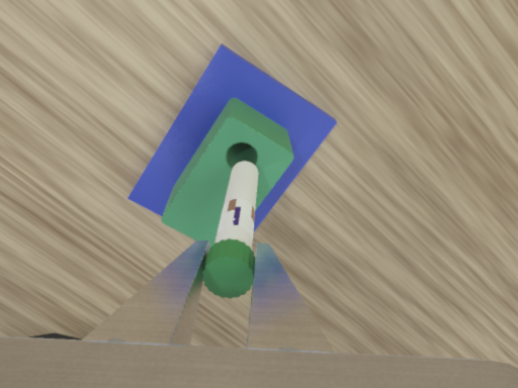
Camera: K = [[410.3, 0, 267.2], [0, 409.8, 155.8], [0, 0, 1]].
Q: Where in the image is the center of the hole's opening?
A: [241, 157]
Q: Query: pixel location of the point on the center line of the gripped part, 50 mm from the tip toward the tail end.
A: [236, 225]
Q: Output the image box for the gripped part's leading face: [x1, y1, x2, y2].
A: [233, 161, 256, 183]
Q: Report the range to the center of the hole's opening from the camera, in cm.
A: 21.9 cm
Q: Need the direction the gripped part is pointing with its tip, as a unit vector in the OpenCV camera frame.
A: [0.02, -0.38, 0.92]
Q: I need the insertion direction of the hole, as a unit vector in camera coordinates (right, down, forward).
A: [-0.04, -0.39, 0.92]
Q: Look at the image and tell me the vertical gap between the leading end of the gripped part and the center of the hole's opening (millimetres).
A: 12 mm
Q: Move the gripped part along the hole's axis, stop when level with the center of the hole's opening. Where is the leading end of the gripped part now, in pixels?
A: [245, 163]
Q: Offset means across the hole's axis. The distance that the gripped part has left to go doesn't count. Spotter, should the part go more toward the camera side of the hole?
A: Yes
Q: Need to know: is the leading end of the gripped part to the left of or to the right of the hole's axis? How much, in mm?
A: Right, 2 mm
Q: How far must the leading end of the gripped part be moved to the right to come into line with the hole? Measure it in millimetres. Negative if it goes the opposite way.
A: -2
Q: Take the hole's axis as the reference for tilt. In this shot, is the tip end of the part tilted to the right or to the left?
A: It's tilted to the right.
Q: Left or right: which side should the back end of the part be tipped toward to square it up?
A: Right
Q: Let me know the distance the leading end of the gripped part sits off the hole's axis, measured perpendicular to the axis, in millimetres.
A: 4 mm
